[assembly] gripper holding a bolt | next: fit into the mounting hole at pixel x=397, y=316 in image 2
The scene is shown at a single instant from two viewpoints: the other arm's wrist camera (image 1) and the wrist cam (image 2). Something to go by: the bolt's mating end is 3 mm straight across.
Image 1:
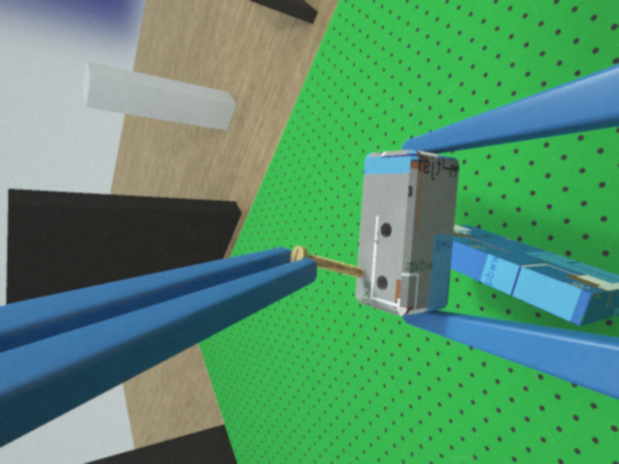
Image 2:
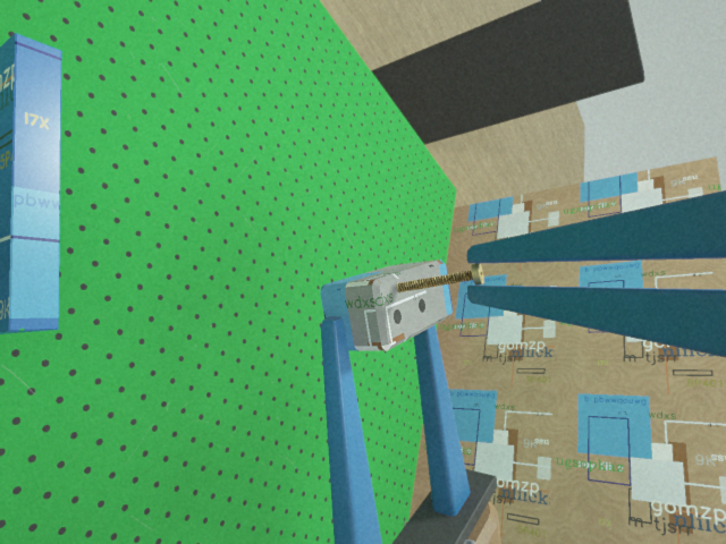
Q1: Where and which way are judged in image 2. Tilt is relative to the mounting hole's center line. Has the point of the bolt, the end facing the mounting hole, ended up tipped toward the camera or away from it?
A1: Toward the camera
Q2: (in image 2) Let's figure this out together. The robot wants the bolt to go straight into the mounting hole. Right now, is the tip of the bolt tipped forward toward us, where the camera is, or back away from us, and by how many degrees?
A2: Forward toward us, 13 degrees.
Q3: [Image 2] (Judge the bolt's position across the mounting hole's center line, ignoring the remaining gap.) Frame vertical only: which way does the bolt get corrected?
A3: Toward the bottom
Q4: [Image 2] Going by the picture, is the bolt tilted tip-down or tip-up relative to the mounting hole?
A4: tip-down
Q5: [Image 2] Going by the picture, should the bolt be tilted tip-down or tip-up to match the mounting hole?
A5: tip-up
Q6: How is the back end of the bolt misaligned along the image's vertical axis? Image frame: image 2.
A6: Tilted up
